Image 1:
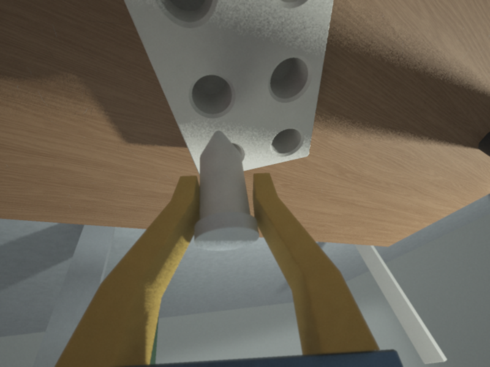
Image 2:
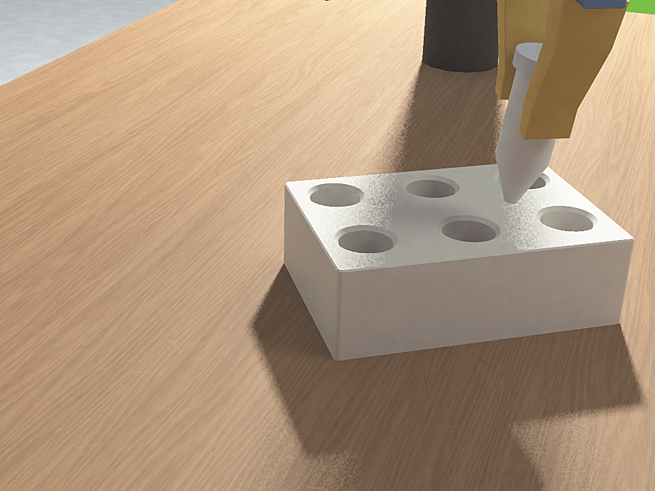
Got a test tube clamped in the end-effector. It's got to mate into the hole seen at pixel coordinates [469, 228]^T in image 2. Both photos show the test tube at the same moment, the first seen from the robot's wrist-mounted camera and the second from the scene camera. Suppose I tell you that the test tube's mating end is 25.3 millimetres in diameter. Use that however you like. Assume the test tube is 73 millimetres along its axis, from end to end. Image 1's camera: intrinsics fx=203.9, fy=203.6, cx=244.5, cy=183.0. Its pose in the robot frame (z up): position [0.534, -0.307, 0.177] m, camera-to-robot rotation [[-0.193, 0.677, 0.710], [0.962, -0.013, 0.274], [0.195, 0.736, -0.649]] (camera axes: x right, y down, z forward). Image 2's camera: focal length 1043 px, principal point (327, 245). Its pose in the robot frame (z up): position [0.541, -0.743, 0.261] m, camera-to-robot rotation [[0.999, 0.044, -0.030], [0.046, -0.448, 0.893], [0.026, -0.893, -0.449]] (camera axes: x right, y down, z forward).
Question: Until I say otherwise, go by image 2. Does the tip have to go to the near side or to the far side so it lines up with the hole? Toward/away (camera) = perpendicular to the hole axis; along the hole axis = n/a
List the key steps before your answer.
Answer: Image 2: tip at (510, 200), hole at (469, 228)
Image 1: tip at (218, 134), hole at (212, 97)
Let g be the gap along the axis, d the offset away from image 2's camera, and s the offset to the right in image 2
s ≈ 17.9 mm
In image 2 it looks 14.9 mm out along the axis: 0.9 g + 0.43 d - 0.01 s = 14.9
In image 1 it looks -0.8 mm across the axis (right is positive): 0.92 d - 0.4 s = -0.8
Solving: g = 13.5 mm, d = 6.9 mm
Answer: near side
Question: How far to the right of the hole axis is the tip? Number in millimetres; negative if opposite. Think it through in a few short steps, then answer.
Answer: Tip at (510, 200), hole at (469, 228)
Gap along the axis ≈ 13.4 mm
Pushed straight in, it lands at (507, 226)
Its miss has a component of 37.8 px right
Scale that way ≈ 2.11 px/mm
Offset = 37.8 / 2.11 = 17.9 mm
Answer: 17.9
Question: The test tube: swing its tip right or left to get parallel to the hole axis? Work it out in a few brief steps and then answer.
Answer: Tip at (510, 200)
30 mm back along its center line: (525, 143)
If it were straight, that would be at (517, 141)
The difference has a component of 9.0 px right
At about 2.2 px/mm, that's 9.0 / 2.2 = 4.1 mm
Its tail end leans asin(4.1 / 30) = 8° that way, so its tip points left
Answer: right
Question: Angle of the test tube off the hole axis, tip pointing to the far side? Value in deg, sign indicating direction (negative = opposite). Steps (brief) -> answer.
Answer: Tip at (510, 200)
30 mm back along its center line: (525, 143)
If it were straight, that would be at (517, 141)
The difference has a component of 0.5 px to the near side
At about 0.76 px/mm, that's 0.5 / 0.76 = 0.7 mm
Its tail end leans asin(0.7 / 30) = 1° that way, so its tip points to the far side
Answer: 1
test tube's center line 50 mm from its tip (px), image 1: (223, 198)
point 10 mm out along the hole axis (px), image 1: (214, 104)
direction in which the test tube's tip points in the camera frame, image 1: [-0.13, -0.82, 0.56]
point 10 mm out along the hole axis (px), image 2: (471, 209)
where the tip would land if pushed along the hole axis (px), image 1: (216, 123)
